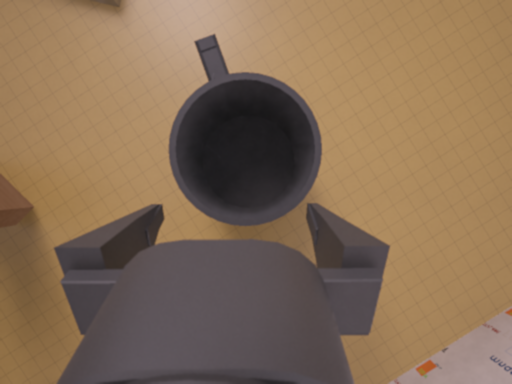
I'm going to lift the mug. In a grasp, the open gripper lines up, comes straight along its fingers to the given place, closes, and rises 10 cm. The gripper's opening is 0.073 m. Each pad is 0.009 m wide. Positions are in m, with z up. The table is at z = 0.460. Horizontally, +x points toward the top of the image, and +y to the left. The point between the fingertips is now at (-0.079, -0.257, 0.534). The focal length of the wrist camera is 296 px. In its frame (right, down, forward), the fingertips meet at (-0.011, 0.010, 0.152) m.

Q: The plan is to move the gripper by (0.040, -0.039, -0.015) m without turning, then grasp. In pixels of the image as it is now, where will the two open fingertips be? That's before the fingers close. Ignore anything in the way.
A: (241, 138) and (371, 137)

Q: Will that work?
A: Yes

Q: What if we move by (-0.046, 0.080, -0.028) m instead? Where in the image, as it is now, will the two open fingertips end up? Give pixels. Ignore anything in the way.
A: (46, 283) and (167, 282)
